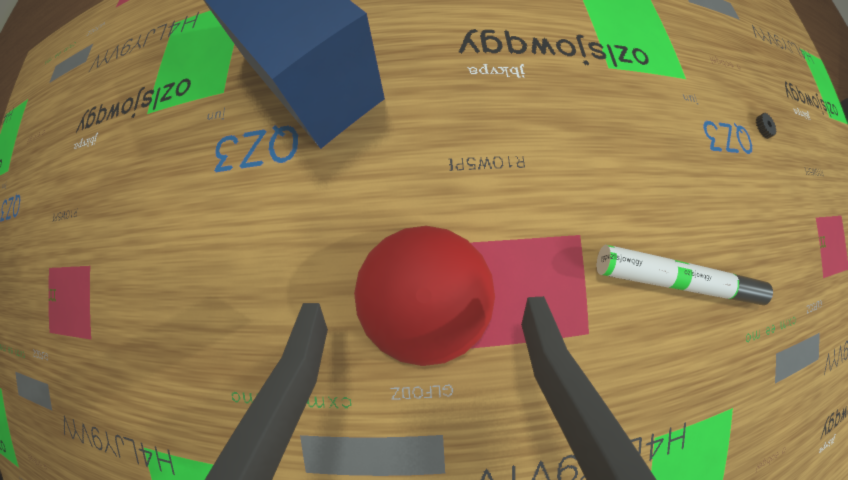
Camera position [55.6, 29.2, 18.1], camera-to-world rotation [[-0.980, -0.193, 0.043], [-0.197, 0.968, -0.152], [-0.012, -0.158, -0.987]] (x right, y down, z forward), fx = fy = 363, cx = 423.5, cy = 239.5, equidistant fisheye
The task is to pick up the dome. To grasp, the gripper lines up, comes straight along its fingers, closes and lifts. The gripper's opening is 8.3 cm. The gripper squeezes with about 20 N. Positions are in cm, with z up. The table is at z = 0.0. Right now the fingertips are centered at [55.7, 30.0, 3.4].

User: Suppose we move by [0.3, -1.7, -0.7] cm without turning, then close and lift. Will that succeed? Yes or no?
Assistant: No
